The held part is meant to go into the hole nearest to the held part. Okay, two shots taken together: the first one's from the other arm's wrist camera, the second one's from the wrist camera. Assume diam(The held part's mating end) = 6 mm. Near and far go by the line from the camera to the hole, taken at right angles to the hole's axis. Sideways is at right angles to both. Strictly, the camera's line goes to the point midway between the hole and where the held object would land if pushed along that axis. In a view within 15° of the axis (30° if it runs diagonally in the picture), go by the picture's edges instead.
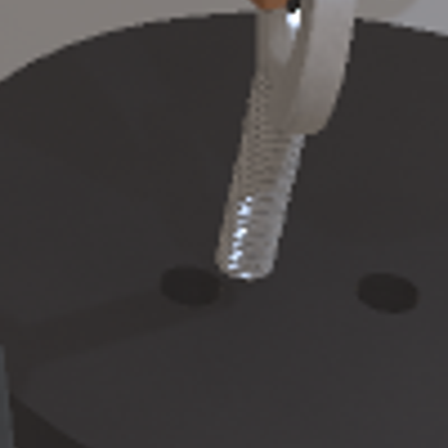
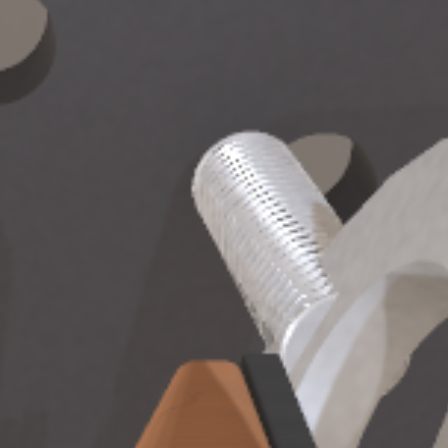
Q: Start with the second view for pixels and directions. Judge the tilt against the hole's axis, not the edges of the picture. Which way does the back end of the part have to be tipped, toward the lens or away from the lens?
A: Away from the lens
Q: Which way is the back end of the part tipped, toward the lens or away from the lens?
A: Toward the lens
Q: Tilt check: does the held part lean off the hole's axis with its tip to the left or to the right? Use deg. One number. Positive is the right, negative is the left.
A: -2
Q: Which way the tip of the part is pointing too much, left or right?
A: It points too much to the left.
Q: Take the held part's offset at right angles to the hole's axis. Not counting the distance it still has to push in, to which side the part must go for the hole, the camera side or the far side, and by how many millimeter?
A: To the far side, 4.0 mm.
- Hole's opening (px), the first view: [190, 286]
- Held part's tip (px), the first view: [243, 262]
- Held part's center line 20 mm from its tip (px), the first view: [281, 101]
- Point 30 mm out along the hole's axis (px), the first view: [238, 33]
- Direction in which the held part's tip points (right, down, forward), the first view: [-0.03, 0.68, 0.73]
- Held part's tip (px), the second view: [245, 181]
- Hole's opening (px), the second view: [317, 190]
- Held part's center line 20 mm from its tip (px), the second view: [329, 323]
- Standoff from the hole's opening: 3.0 mm
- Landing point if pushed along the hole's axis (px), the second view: [235, 162]
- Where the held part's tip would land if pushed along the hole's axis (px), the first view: [239, 285]
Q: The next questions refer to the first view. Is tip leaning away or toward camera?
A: away
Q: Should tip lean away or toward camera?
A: toward
